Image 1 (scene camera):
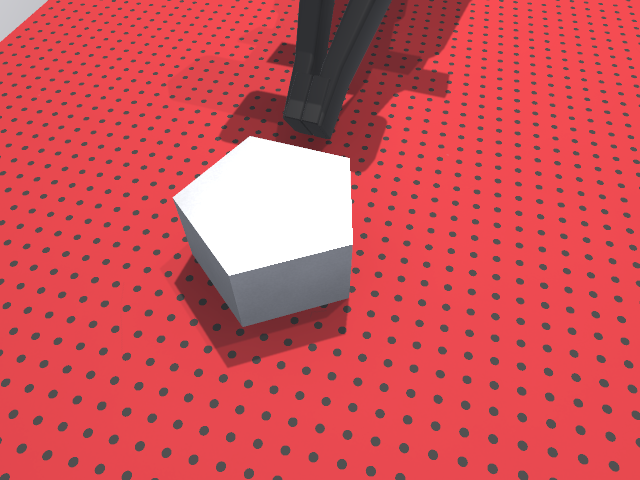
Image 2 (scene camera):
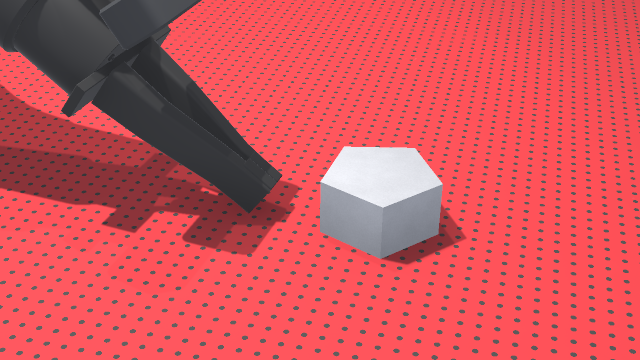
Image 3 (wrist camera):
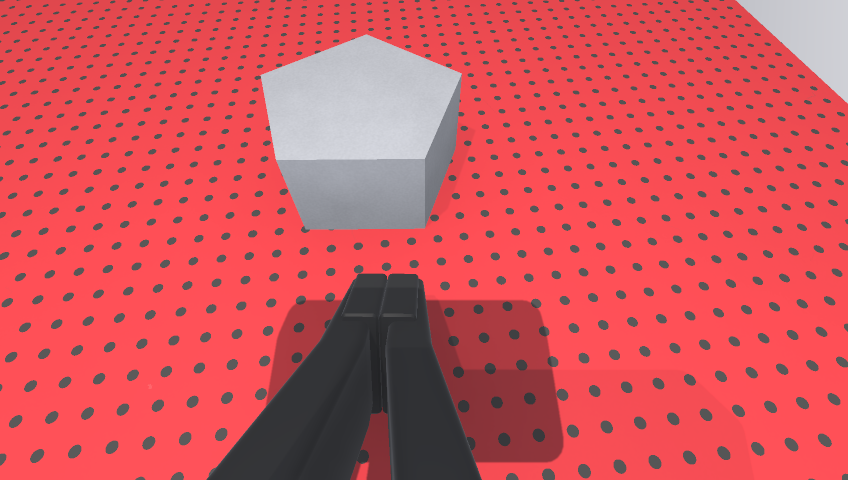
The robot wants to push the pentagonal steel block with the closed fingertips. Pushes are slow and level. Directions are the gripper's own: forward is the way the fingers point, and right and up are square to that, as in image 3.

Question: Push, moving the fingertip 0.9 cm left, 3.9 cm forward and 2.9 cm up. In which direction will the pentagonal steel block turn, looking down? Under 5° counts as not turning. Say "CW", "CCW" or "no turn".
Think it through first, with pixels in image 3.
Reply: The push goes from [388, 317] to [371, 183].
In image 3, it goes mostly up.
The center of mass is at [365, 135]. Projected to the push's height, it's at [367, 148].
The push's line passes through the center of mass.
Pushing up, through the center of mass, slides it with almost no turn.
Answer: no turn
